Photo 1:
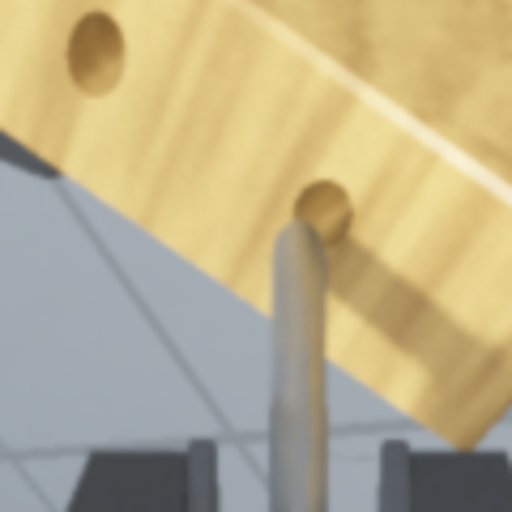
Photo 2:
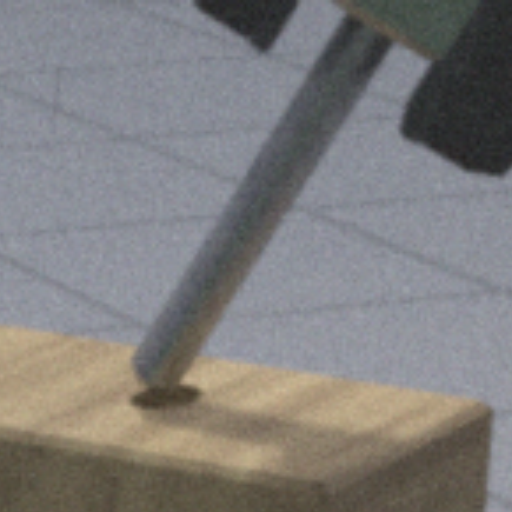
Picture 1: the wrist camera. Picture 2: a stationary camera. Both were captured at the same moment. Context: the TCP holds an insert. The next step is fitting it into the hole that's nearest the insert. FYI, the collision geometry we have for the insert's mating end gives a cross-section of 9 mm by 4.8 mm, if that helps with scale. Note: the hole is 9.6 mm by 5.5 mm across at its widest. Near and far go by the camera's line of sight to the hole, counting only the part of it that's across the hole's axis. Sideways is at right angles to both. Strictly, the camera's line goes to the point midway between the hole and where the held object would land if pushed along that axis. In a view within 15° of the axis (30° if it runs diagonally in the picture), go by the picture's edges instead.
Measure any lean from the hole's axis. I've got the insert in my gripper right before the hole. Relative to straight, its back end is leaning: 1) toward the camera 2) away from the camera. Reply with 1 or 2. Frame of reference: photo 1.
1
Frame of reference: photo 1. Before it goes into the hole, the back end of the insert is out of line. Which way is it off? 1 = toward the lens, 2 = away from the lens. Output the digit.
1
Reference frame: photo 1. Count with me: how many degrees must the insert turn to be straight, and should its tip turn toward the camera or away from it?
15 degrees, toward the camera.
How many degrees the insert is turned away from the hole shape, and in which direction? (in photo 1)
22° counterclockwise
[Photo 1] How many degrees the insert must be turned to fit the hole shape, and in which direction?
22° clockwise
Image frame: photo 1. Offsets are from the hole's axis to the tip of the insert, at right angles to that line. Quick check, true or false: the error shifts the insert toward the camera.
False
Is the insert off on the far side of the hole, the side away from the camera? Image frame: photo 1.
Yes
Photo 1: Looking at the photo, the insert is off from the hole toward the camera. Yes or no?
No
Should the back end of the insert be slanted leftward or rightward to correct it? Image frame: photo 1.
It should be slanted leftward.
